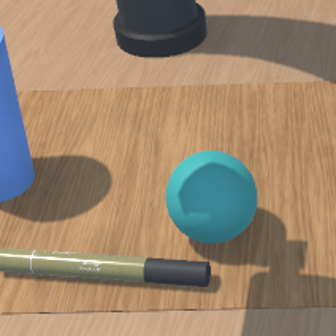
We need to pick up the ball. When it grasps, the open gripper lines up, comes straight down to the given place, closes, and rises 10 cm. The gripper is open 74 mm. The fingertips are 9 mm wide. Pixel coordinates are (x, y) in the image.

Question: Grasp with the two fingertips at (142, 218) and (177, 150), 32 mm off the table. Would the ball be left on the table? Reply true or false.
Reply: true
